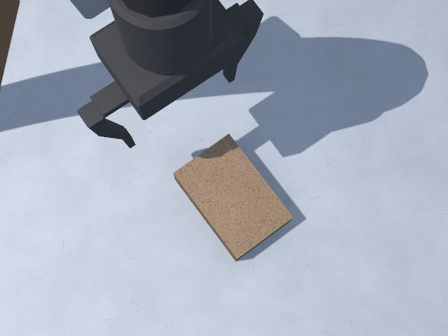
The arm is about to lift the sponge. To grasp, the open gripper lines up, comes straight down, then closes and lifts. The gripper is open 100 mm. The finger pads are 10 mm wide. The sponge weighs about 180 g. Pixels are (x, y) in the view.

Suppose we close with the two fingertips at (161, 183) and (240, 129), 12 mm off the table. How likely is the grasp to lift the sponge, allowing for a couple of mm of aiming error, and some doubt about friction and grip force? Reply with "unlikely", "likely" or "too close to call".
likely
